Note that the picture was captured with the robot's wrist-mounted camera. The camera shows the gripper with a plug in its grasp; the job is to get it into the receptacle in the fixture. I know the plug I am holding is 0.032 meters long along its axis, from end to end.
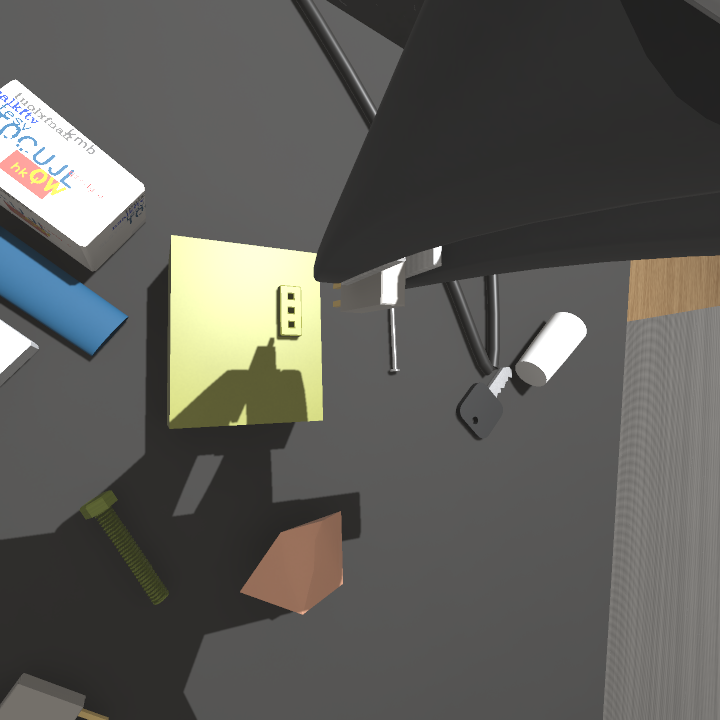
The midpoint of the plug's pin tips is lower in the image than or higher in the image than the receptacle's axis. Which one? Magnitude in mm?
lower, 0.1 mm
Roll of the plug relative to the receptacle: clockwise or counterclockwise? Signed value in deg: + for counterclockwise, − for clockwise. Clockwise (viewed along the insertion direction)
0
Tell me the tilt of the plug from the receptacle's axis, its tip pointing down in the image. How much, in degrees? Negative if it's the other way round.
-7
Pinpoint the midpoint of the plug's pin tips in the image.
(335, 286)
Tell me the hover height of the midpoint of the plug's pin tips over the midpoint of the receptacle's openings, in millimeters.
36.0 mm
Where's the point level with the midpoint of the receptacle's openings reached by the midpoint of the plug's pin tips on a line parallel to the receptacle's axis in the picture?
(297, 311)
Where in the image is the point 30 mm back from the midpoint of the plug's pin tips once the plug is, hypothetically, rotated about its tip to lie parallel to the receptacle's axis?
(388, 252)
